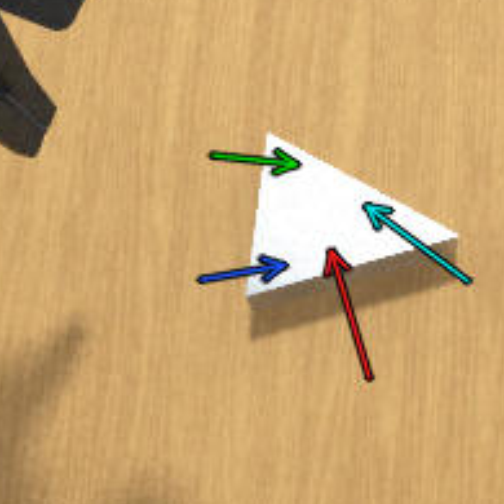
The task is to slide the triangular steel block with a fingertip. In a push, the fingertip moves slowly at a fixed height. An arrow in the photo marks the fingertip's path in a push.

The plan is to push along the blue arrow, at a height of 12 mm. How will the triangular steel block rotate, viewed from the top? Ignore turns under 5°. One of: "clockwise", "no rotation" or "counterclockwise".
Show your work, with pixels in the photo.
The push goes from (200, 279) to (283, 265).
In the photo, it goes mostly right.
The center of mass is at (325, 230).
The push's line passes below the center of mass.
Pushing right, below the center of mass, turns it counterclockwise.
Answer: counterclockwise
